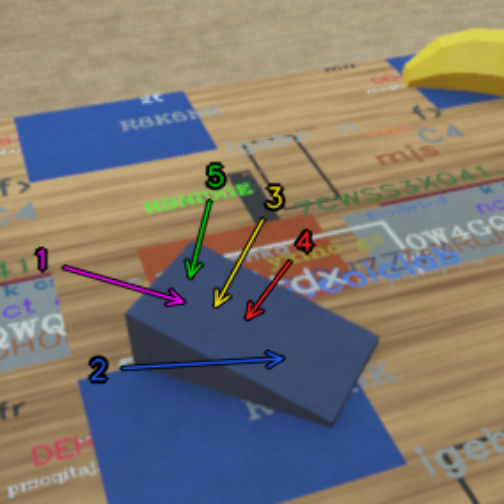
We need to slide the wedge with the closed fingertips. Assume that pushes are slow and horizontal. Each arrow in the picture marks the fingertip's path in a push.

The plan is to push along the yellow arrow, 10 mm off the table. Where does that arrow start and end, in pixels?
From (262, 219) to (216, 305)

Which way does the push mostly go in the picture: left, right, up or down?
down

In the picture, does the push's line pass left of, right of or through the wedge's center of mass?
Left of it

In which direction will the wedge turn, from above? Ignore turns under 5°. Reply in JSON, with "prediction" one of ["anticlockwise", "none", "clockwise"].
{"prediction": "anticlockwise"}
